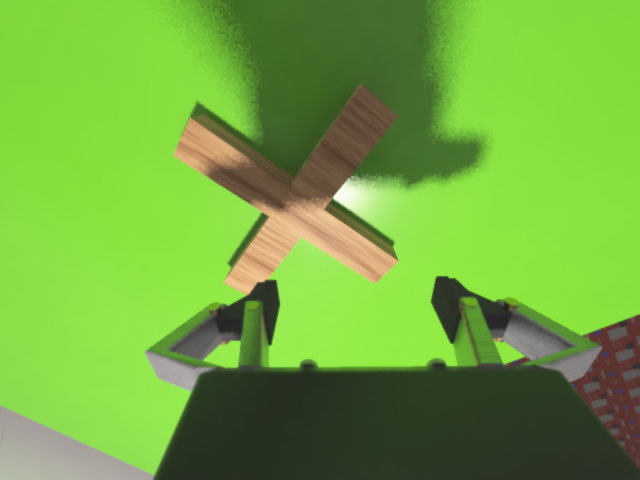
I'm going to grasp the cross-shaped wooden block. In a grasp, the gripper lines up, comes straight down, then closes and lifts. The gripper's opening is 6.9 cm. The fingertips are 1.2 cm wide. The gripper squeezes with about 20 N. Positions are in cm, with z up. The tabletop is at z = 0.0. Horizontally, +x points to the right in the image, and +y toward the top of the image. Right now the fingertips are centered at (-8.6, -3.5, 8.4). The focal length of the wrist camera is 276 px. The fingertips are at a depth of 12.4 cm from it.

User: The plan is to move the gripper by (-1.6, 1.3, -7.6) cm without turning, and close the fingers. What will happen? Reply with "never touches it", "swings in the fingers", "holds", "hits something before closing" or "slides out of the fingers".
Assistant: hits something before closing
